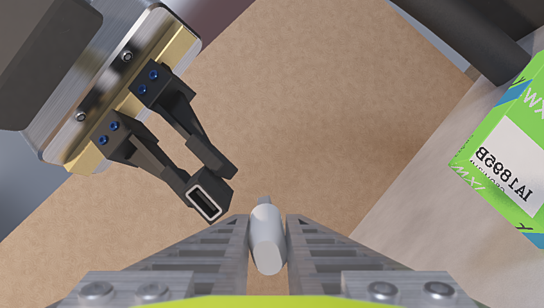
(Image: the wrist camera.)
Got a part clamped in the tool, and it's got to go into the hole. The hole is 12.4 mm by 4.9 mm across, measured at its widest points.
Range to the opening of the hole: 15.3 cm
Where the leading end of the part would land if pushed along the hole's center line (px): [267, 209]
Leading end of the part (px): [267, 211]

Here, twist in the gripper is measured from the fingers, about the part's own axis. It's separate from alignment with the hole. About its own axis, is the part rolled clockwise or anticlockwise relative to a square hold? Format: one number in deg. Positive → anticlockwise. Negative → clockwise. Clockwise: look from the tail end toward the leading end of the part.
+15
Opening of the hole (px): [203, 202]
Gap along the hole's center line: 1.7 mm
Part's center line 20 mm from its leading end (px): [267, 233]

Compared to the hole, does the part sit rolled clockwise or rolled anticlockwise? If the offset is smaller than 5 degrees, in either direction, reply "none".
Clockwise
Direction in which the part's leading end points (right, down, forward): [0.00, -0.21, 0.98]

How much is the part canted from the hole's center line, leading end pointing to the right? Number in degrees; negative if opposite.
0

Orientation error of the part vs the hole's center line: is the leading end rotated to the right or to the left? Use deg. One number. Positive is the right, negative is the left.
0

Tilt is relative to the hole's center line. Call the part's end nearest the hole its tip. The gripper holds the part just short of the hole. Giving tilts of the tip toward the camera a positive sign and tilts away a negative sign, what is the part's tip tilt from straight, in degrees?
-2°

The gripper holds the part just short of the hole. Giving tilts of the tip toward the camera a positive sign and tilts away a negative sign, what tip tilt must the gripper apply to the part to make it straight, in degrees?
+2°
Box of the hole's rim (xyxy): [187, 186, 220, 218]
